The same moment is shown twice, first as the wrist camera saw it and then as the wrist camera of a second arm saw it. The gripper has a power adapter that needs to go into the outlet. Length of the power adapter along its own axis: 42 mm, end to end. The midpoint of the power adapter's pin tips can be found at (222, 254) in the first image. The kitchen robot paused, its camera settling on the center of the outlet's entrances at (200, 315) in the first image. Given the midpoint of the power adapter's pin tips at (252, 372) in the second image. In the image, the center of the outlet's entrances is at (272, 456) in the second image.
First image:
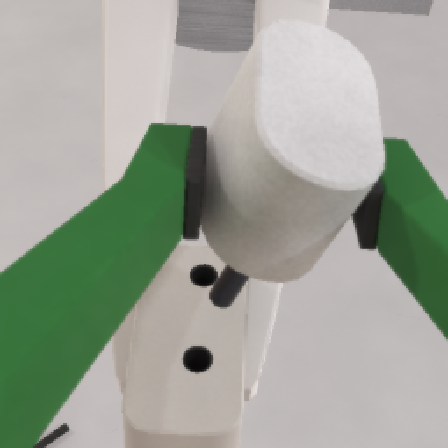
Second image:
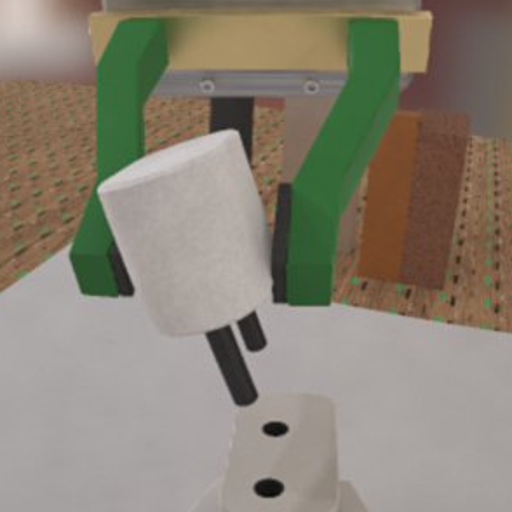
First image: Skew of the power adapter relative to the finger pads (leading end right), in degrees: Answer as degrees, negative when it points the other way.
-18
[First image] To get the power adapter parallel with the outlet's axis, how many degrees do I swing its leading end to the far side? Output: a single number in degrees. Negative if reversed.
0
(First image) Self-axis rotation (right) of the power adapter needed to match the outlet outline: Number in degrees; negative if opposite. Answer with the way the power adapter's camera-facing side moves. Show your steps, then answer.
Across its leading end, its midline runs from (211, 251) to (233, 257)
Matched to the outlet, that would run from (211, 251) to (233, 257)
So it's rolled about 0°
Answer: 0
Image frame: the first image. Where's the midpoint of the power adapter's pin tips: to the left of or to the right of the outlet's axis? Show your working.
Leading end at (222, 254), outlet at (200, 315)
Gap along the axis ≈ 19.8 mm
Pushed straight in, it lands at (217, 317)
Its miss has a component of 16.7 px right
Scale that way ≈ 5.16 px/mm
Offset = 16.7 / 5.16 = 3.2 mm
Answer: Right
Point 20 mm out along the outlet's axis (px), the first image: (204, 251)
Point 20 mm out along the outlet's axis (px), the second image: (270, 372)
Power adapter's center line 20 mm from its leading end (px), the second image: (215, 275)
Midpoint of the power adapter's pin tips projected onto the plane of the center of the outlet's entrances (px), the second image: (256, 455)
